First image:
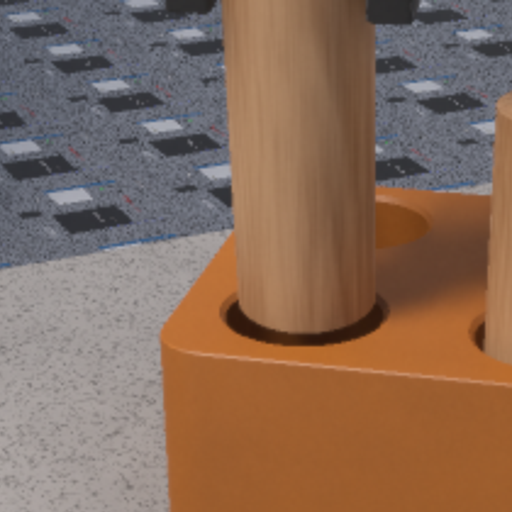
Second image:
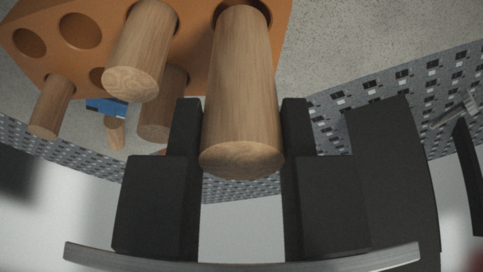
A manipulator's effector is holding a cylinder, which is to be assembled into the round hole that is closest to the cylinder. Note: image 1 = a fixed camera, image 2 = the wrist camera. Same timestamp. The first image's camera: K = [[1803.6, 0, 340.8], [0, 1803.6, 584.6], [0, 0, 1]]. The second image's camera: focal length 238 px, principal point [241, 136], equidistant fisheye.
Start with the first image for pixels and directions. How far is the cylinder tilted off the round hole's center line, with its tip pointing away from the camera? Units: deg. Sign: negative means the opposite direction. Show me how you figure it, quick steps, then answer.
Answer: If it were straight, the cylinder would be seen about 67° from end-on
It's seen about 59° from end-on
Its back end leans 67 - 59 = 8° towards the camera, so its tip points away from the camera
So: 8
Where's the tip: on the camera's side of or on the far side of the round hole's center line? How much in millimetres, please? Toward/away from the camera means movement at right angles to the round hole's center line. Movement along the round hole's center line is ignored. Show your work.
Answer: The first image: tip at [307, 296], round hole at [304, 310]
The second image: tip at [241, 26], round hole at [241, 21]
Let g be the gap along the axis, d the offset away from the first image's camera, and s the offset to the right in the first image
s ≈ 0.6 mm
In the first image it looks 2.9 mm out along the axis: 0.91 g + 0.4 d = 2.9
In the second image it looks 3.4 mm out along the axis: 0.6 g + 0.79 d + 0.14 s = 3.4
Solving: g = 2.0 mm, d = 2.7 mm
So: far side, 2.7 mm
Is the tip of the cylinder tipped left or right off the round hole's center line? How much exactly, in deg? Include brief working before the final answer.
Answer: Tip at [307, 296]
50 mm back along its center line: [300, 70]
If it were straight, that would be at [305, 58]
The difference has a component of 4.9 px left
At about 5.16 px/mm, that's 4.9 / 5.16 = 0.9 mm
Its back end leans asin(0.9 / 50) = 1° that way, so its tip points right
So: right, 1°
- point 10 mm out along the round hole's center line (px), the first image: [304, 265]
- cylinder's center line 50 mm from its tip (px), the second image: [241, 88]
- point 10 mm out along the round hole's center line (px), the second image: [241, 32]
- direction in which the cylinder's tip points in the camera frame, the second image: [0.00, -0.84, 0.55]
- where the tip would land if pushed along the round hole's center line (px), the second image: [241, 24]
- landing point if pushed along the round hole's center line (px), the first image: [307, 305]
